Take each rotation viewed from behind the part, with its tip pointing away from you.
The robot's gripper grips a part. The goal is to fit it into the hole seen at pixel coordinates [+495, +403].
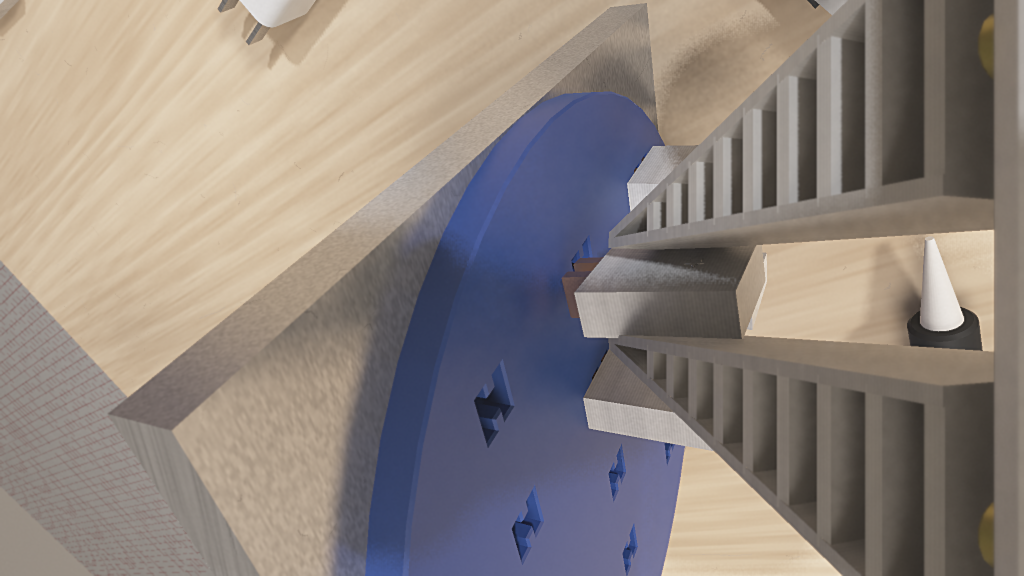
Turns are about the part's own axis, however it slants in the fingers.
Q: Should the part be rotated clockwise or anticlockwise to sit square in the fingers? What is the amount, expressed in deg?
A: clockwise, 27°
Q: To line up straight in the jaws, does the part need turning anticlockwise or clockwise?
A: clockwise
